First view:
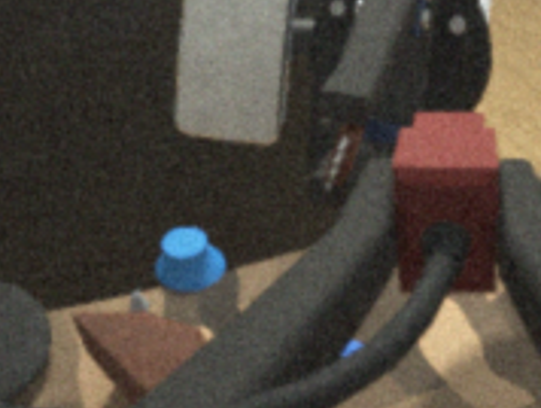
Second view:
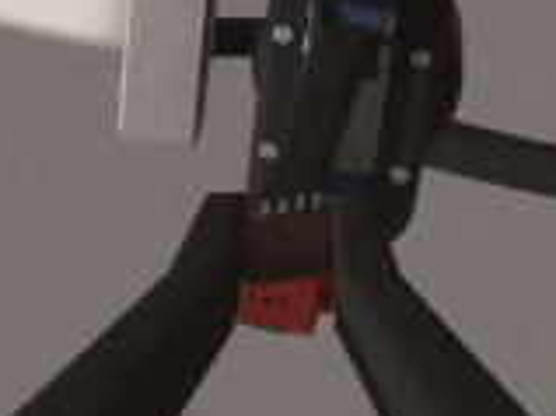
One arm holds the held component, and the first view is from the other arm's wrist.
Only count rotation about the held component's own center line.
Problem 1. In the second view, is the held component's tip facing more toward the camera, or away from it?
away
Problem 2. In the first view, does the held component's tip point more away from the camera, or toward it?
toward
